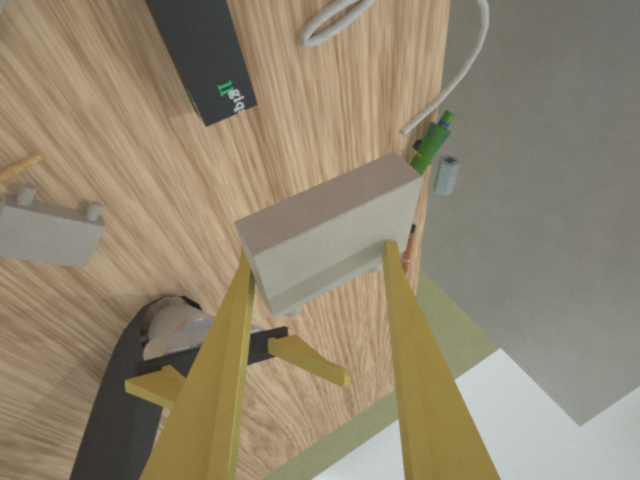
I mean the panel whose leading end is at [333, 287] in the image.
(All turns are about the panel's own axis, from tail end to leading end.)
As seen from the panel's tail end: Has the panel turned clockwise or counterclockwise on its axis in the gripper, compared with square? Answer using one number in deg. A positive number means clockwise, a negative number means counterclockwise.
-30
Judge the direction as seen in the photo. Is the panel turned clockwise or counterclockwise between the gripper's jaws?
counterclockwise
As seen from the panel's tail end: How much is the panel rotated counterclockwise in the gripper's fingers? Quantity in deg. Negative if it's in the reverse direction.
30
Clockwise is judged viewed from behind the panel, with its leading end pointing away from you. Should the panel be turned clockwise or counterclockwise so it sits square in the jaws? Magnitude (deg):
30° clockwise
